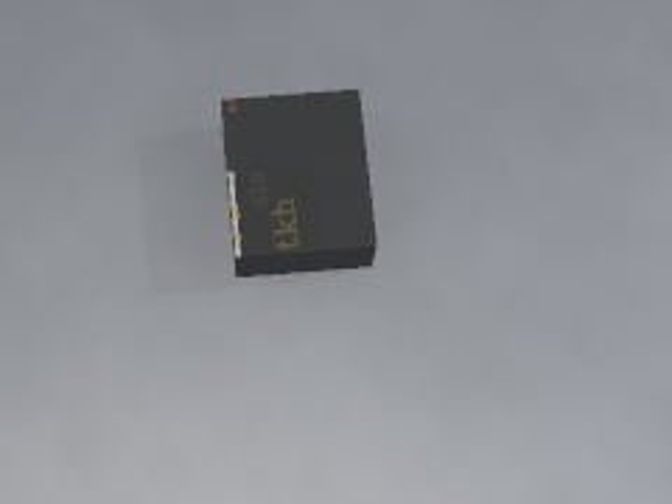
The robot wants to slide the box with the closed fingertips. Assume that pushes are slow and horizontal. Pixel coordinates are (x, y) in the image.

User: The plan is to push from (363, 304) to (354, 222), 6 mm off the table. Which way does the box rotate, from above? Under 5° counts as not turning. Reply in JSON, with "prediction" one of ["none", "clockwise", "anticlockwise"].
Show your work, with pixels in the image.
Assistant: In the image, it goes mostly up.
The center of mass is at (297, 183). Projected to the push's height, it's at (296, 189).
The push's line passes right of the center of mass.
Pushing up, right of the center of mass, turns it counterclockwise.
Answer: {"prediction": "anticlockwise"}
